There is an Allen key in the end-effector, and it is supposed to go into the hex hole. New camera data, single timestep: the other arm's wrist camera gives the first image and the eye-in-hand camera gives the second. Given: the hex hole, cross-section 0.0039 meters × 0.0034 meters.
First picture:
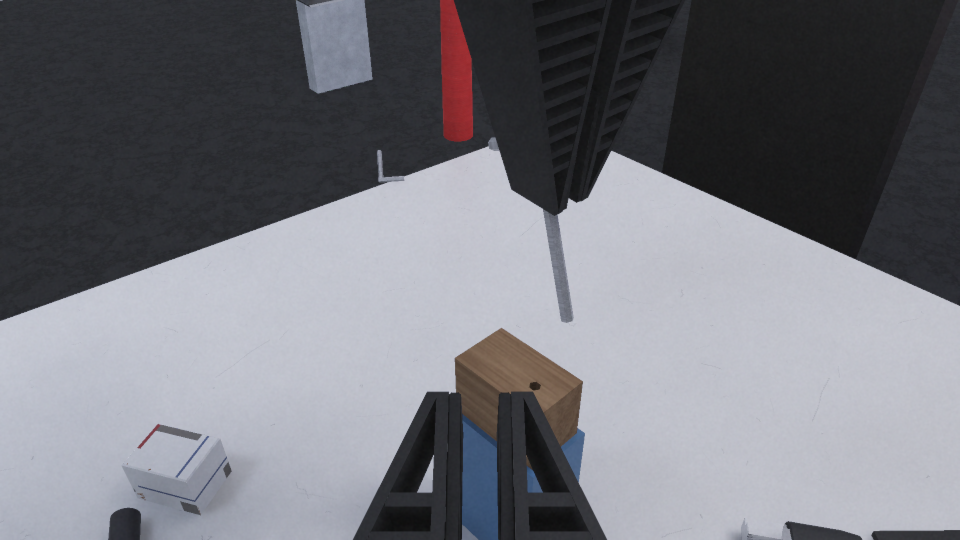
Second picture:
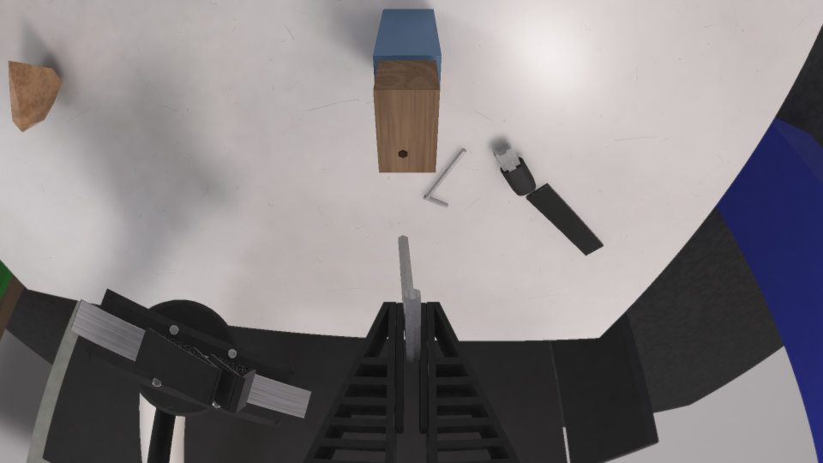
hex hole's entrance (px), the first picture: (534, 386)
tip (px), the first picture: (567, 320)
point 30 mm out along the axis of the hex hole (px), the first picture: (539, 308)
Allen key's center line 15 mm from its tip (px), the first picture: (559, 267)
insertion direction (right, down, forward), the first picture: [0.00, 0.81, 0.58]
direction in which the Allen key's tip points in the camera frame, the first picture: [0.19, 0.93, 0.32]
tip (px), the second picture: (403, 239)
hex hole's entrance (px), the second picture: (403, 154)
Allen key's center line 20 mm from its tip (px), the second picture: (406, 277)
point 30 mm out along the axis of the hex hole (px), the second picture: (401, 215)
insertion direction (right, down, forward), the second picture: [0.00, -0.76, 0.65]
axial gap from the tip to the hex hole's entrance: 31 mm
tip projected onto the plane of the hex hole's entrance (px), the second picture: (404, 174)
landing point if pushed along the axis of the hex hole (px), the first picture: (559, 402)
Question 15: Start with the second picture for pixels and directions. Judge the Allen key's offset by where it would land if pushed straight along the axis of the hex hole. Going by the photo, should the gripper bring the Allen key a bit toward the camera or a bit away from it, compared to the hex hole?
A bit toward the camera, 10 mm.
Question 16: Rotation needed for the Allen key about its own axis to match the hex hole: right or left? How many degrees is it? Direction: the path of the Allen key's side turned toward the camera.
0°
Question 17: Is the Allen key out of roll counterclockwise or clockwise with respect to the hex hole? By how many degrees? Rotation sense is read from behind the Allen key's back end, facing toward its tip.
0°
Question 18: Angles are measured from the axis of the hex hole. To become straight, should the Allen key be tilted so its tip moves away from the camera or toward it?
It should be tilted so its tip moves toward the camera.
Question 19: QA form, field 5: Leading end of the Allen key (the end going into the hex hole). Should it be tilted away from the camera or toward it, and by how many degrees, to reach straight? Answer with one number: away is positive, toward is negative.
-19°
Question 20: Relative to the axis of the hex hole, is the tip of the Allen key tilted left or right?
left
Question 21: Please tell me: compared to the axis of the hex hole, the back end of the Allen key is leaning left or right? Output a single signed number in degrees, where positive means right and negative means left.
3
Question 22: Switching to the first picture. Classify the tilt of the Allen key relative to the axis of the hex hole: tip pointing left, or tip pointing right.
right
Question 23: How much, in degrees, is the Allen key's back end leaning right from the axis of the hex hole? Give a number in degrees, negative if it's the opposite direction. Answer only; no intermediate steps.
-13
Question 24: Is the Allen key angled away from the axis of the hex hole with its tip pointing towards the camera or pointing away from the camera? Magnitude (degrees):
15° towards
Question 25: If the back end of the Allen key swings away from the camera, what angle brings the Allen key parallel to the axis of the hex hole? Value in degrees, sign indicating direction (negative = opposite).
-15
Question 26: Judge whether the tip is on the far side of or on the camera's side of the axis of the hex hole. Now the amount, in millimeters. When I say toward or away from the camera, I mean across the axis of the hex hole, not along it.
6 mm to the camera's side
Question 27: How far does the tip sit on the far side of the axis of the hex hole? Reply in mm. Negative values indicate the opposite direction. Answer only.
-6
